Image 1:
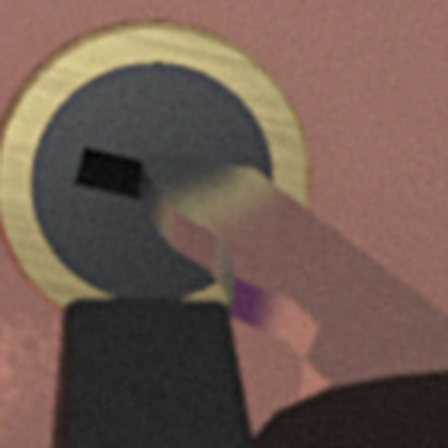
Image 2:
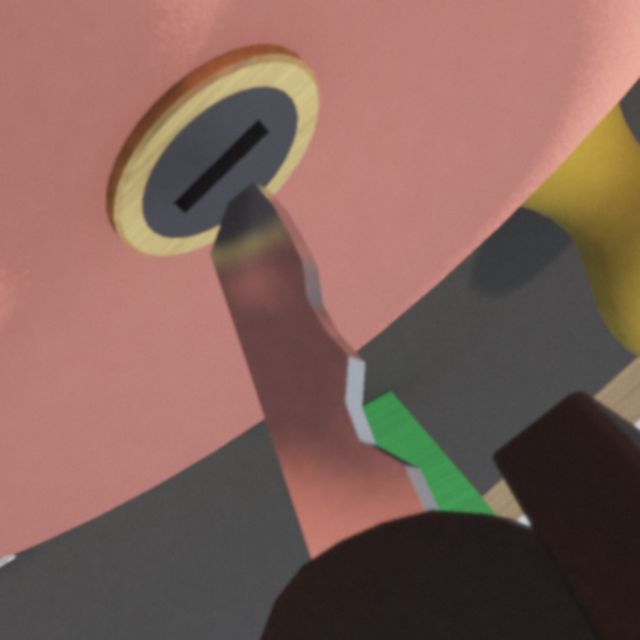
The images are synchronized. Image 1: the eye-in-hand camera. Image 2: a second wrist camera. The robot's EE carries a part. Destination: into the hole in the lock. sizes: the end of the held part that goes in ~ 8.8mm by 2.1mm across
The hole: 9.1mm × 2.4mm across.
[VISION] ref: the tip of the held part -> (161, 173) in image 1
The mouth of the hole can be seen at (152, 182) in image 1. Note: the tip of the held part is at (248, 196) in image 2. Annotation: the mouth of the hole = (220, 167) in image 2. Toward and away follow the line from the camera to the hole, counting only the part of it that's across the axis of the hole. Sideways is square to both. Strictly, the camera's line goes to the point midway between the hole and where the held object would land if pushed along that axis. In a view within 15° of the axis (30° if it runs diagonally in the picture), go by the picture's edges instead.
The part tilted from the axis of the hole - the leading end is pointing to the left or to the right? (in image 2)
Right
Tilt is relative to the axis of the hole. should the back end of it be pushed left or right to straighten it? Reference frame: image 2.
right
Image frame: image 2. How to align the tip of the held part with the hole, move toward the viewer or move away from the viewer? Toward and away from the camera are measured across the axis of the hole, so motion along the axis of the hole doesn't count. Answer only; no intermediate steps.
Toward
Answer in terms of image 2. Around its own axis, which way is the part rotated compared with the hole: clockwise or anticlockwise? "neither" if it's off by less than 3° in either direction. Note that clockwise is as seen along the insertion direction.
Anticlockwise
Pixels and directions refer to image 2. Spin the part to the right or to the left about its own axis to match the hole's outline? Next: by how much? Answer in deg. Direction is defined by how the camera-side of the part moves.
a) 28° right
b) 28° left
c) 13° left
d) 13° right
d
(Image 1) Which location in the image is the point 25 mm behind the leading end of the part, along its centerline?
(375, 360)
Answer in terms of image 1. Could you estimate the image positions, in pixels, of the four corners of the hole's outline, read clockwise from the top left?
(83, 146), (230, 180), (220, 219), (73, 184)
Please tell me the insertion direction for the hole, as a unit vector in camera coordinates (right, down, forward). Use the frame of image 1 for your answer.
[0.01, -0.11, 0.99]
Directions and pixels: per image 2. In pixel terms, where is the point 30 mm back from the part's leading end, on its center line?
(377, 543)
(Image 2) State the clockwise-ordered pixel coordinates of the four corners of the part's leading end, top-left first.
(228, 202), (253, 181), (269, 190), (244, 210)
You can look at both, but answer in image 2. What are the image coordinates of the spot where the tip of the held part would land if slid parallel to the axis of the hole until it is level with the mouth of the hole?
(226, 171)
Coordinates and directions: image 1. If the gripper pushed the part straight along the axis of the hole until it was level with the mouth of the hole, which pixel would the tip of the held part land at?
(154, 165)
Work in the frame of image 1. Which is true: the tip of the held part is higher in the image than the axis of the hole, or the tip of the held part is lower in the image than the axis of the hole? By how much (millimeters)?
Higher, 1.1 mm
